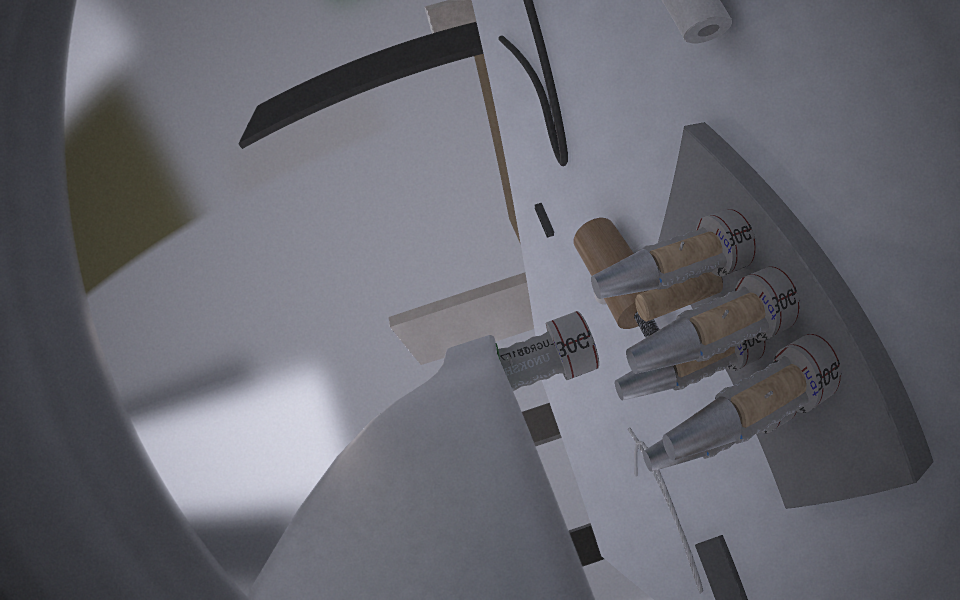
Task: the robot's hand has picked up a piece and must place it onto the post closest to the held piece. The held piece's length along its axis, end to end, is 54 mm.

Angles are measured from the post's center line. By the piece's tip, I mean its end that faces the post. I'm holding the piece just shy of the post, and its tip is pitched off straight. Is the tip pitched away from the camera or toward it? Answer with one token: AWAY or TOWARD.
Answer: TOWARD
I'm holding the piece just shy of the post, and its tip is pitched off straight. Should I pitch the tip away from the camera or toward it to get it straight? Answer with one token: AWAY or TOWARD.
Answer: AWAY
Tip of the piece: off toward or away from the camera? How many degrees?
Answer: Toward, 2°
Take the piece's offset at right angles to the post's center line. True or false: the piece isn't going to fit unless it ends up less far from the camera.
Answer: False
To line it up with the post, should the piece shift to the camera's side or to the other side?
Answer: the other side
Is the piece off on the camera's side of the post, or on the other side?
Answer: the camera's side
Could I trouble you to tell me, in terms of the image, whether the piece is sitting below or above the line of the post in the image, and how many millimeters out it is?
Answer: Below, 4 mm
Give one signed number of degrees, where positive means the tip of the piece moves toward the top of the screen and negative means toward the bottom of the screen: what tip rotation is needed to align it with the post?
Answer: -2
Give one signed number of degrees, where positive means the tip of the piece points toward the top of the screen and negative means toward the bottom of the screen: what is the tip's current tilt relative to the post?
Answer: 2
